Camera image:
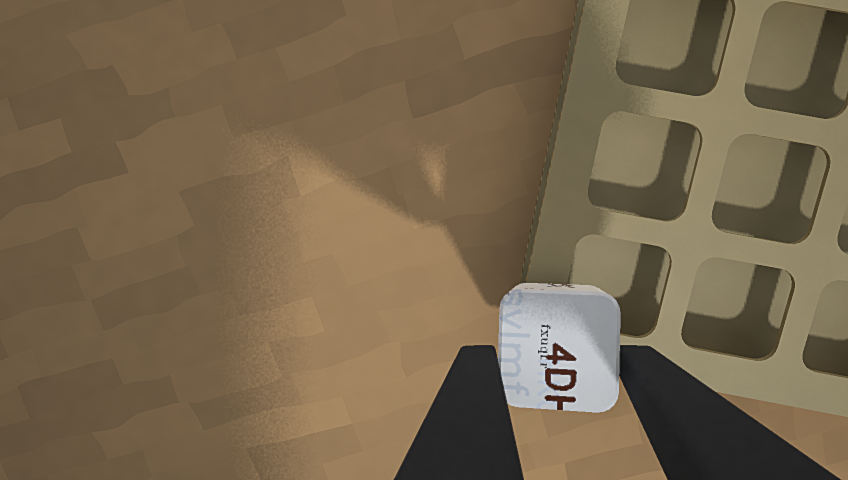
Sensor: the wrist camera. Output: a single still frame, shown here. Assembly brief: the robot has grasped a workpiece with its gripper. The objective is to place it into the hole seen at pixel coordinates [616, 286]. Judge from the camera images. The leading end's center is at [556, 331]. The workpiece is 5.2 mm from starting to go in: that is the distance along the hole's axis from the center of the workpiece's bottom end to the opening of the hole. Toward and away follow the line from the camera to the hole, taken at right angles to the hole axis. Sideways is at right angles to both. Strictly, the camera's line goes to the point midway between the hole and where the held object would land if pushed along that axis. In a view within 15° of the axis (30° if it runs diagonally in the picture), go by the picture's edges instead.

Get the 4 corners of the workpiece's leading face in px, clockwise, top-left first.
[512, 285], [603, 288], [601, 379], [510, 373]

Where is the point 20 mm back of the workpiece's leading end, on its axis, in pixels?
[557, 341]

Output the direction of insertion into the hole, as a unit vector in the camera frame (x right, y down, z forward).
[0.07, -0.18, 0.98]

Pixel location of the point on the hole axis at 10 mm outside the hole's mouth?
[624, 297]

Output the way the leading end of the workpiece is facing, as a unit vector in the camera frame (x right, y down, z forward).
[0.17, 0.03, 0.98]

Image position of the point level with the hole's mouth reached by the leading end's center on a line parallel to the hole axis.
[553, 324]

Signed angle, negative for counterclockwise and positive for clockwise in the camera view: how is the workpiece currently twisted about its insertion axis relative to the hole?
-10°

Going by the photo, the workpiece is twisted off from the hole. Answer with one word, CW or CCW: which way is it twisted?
CCW

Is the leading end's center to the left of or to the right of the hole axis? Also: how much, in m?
0.0177 m left

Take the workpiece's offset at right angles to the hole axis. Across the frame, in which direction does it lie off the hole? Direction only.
left

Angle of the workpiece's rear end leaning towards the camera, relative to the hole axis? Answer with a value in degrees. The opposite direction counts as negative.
+13

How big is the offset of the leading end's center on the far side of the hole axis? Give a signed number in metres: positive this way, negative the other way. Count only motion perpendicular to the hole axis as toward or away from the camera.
+0.0012

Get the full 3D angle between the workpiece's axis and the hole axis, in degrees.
13
